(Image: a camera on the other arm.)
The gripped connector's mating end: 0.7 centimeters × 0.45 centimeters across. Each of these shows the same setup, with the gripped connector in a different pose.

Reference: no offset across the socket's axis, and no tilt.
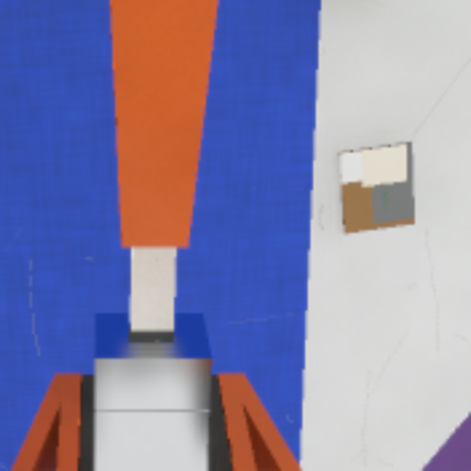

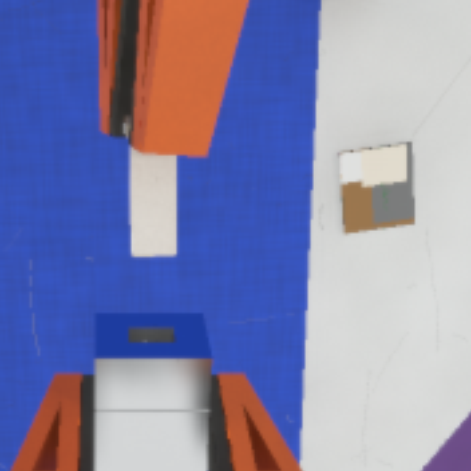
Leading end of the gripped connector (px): (153, 251)
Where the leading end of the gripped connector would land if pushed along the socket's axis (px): (151, 334)

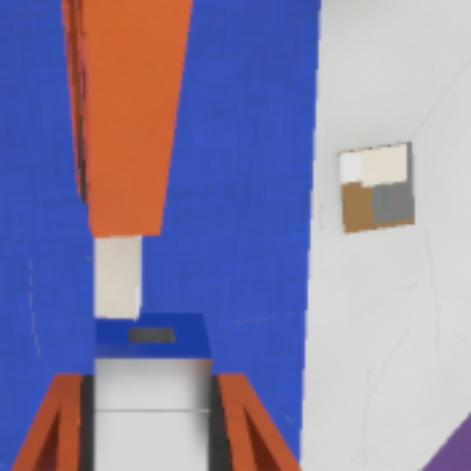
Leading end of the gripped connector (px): (117, 312)
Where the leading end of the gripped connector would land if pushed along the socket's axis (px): (117, 336)

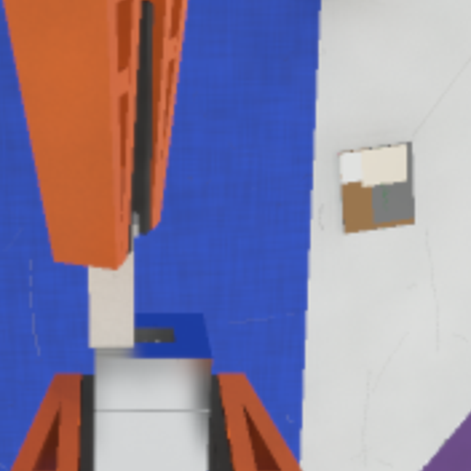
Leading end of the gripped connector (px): (111, 342)
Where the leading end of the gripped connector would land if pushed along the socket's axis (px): (111, 343)

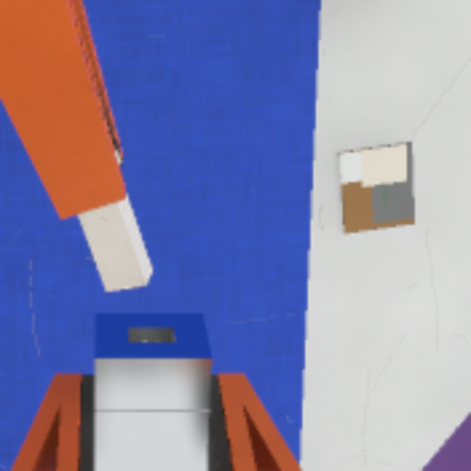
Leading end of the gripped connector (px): (130, 282)
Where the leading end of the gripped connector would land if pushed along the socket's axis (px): (129, 336)

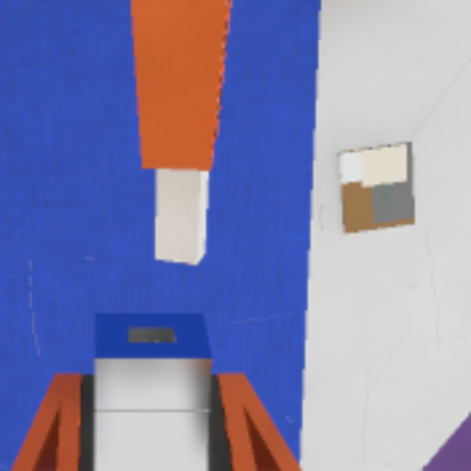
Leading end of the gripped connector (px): (179, 257)
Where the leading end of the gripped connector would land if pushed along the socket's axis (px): (177, 334)

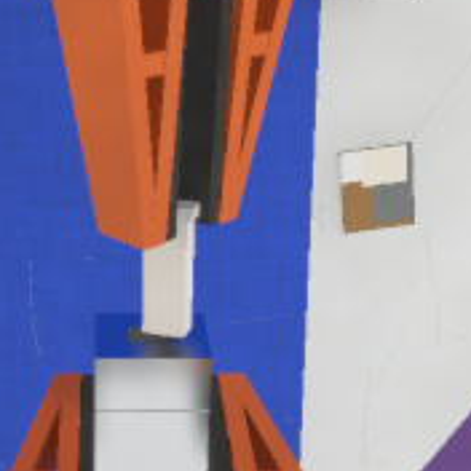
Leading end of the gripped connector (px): (166, 331)
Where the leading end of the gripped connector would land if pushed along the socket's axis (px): (166, 340)

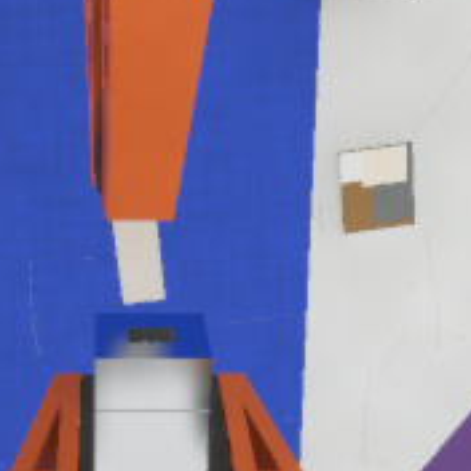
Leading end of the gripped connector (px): (143, 295)
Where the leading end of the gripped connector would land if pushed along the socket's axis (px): (142, 321)
